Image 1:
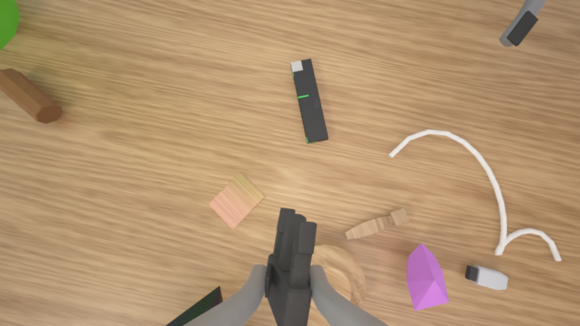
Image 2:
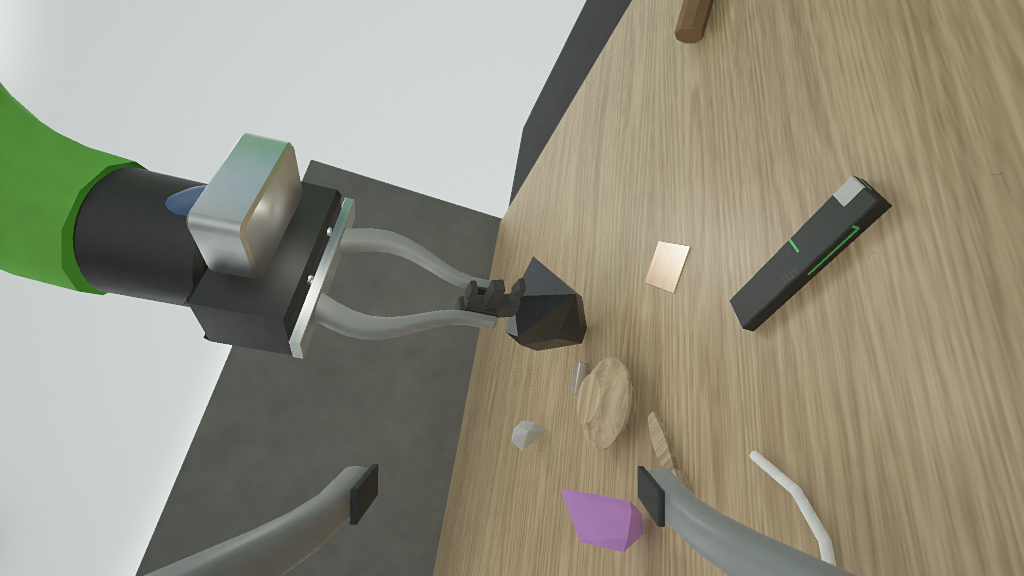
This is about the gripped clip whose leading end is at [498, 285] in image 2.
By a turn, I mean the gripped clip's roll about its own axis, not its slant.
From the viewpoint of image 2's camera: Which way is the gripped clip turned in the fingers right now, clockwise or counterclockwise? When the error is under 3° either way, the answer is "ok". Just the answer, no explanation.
counterclockwise
